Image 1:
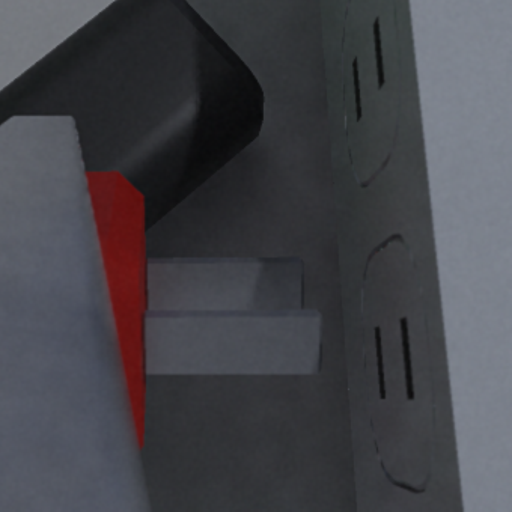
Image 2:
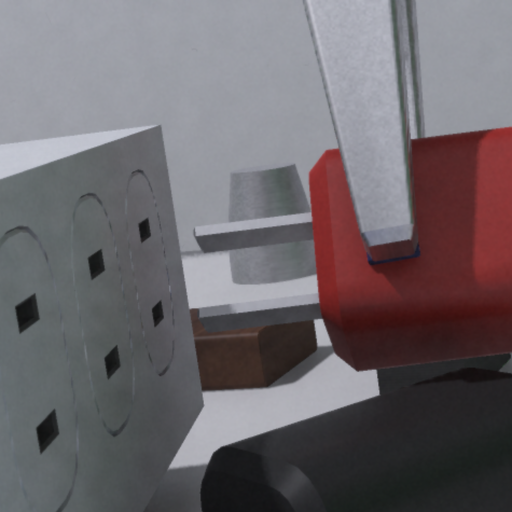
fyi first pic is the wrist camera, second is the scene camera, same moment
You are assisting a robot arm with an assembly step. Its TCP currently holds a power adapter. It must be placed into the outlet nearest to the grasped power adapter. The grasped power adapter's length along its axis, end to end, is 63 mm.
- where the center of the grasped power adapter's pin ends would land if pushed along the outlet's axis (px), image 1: [385, 311]
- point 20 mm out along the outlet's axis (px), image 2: [284, 255]
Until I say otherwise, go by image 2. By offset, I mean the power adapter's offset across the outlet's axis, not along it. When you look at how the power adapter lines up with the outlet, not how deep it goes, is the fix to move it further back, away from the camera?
Yes
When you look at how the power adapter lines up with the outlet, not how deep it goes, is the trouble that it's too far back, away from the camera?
No
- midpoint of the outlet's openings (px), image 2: [151, 272]
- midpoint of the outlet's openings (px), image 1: [392, 360]
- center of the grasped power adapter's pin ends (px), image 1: [312, 311]
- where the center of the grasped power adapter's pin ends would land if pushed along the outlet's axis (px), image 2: [146, 286]
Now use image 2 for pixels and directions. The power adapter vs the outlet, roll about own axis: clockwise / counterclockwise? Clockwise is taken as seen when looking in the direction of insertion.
clockwise
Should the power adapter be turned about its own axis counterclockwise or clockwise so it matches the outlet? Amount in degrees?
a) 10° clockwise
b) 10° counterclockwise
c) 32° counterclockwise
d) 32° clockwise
c
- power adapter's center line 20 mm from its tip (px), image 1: [126, 312]
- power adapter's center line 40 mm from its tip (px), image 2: [472, 246]
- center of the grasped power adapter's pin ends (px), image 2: [199, 280]
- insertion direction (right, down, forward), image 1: [1.00, -0.02, -0.05]
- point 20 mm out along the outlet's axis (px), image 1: [199, 360]
